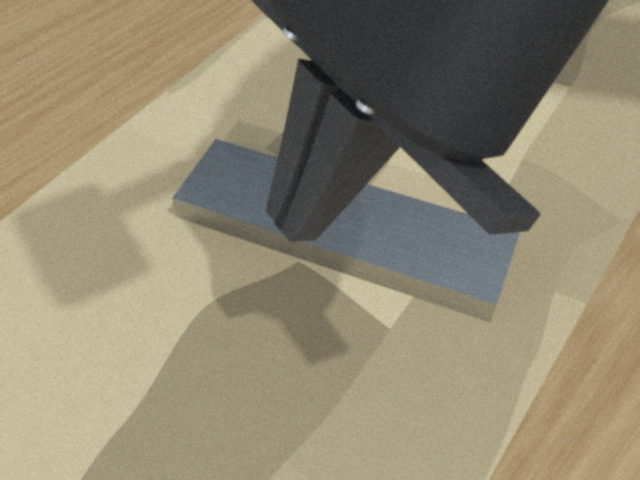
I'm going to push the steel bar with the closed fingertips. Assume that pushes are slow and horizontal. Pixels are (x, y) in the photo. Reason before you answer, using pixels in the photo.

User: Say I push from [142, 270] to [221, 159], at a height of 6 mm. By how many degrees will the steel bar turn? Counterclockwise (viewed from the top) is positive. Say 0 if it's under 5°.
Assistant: Center of mass: [342, 223]
Looking along the push, its line passes 65 mm left of the center of mass.
Pushing on the left turns it clockwise.
Answer: -27
